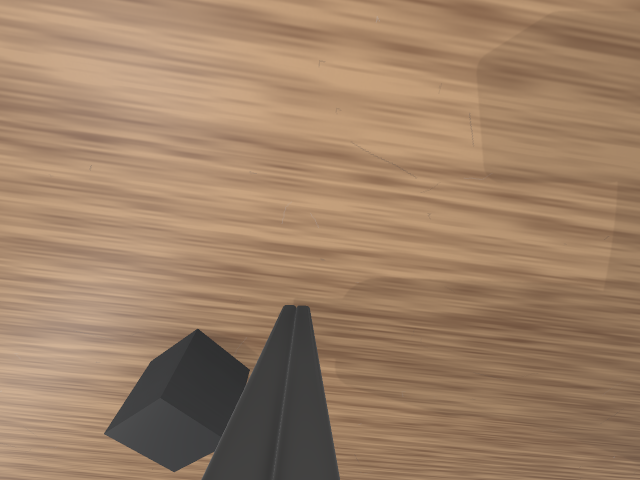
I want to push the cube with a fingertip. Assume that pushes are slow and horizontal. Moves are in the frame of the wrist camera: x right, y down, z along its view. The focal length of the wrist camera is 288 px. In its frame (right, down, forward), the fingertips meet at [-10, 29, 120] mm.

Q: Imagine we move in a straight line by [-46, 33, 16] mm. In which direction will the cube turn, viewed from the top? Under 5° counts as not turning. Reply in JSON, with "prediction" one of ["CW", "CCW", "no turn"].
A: {"prediction": "no turn"}

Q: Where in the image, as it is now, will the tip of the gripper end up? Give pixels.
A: [201, 370]
